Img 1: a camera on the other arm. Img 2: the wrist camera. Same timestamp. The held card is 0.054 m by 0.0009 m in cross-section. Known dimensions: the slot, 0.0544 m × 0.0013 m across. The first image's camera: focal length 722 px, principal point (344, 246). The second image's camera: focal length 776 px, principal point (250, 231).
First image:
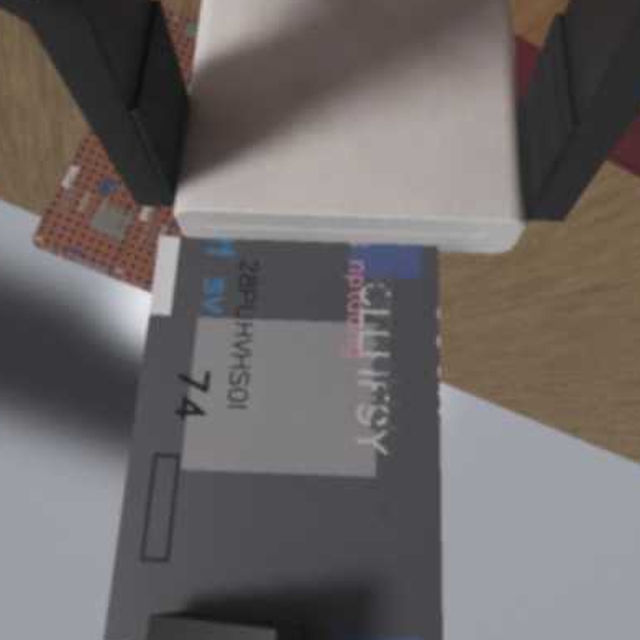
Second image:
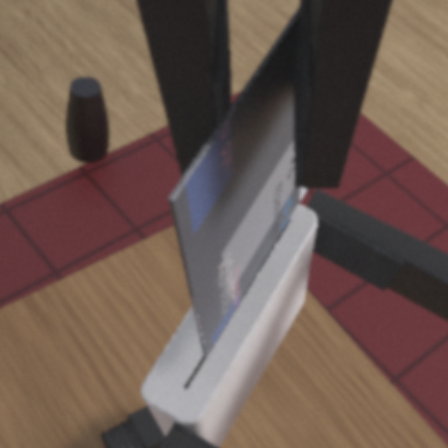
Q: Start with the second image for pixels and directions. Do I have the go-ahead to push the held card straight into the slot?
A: No. Move the held card 4.8 mm left and 7.2 mm towards the camera. Then push it straight in.
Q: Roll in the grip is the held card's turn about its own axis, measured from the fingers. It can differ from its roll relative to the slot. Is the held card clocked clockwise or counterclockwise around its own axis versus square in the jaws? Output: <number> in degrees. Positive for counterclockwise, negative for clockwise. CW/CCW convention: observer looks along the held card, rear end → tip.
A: -28
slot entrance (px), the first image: (343, 230)
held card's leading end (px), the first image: (298, 241)
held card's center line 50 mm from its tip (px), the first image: (281, 516)
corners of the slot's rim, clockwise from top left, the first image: (210, 224), (477, 234), (476, 236), (211, 226)
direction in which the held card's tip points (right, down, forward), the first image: [0.04, -0.93, 0.36]
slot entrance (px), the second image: (239, 299)
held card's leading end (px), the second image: (257, 269)
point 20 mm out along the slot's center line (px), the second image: (237, 270)
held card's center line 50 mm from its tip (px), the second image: (257, 177)
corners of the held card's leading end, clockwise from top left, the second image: (301, 193), (303, 194), (209, 353), (206, 351)
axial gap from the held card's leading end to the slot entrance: 2.8 mm
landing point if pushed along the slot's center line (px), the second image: (257, 273)
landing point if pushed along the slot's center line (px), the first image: (299, 228)
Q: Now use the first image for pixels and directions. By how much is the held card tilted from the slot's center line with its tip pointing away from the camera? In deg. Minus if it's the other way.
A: 0
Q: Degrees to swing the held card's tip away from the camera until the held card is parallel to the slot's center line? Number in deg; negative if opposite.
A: 0
